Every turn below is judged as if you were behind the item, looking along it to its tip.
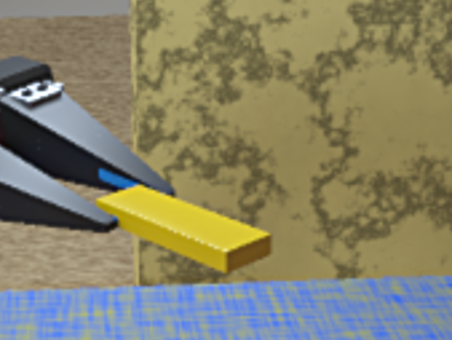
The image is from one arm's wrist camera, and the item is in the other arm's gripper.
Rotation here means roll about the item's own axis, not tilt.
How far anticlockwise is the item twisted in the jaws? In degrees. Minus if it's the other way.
6.5
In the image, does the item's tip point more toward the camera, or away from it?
Toward
